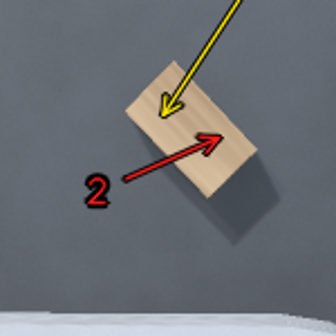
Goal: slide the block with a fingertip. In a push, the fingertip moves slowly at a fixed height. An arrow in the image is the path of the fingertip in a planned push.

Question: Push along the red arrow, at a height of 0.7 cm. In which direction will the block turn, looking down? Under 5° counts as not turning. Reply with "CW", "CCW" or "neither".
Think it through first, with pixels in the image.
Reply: The push goes from (125, 179) to (218, 137).
In the image, it goes mostly right.
The center of mass is at (192, 132).
The push's line passes below the center of mass.
Pushing right, below the center of mass, turns it counterclockwise.
Answer: CCW
